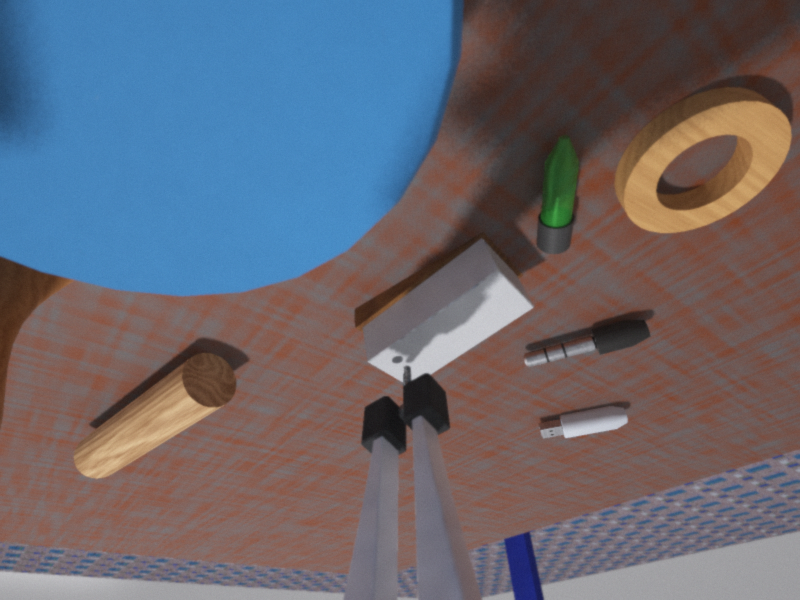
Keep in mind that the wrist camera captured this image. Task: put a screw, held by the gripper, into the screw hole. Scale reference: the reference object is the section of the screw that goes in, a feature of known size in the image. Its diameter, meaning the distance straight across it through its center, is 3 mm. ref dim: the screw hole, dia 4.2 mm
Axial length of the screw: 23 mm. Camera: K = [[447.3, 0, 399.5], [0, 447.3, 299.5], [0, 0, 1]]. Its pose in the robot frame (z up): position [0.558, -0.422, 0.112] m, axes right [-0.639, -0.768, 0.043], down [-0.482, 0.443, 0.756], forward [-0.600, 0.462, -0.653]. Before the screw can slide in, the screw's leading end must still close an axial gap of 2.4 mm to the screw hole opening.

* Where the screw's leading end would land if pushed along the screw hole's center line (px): [405, 363]
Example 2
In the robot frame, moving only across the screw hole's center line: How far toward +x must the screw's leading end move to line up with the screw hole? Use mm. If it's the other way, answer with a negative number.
3.8
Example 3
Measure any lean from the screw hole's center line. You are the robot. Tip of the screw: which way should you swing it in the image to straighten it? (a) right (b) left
b
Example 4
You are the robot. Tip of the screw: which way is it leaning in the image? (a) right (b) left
a
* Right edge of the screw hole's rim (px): [403, 358]
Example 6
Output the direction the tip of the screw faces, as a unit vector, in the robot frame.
[-0.28, 0.18, -0.94]
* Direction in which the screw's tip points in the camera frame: [0.00, -0.50, 0.86]
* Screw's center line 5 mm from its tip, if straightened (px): [409, 379]
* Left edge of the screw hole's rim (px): [391, 361]
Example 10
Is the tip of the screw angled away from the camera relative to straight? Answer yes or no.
yes
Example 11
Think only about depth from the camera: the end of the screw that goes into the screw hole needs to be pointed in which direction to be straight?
Toward the camera
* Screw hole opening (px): [397, 359]
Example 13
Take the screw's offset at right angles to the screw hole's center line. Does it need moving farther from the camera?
No.
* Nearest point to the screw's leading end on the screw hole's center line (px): [398, 365]
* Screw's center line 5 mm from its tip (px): [407, 377]
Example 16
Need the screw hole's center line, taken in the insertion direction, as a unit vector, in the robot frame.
[0.00, 0.17, -0.99]
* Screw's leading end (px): [406, 368]
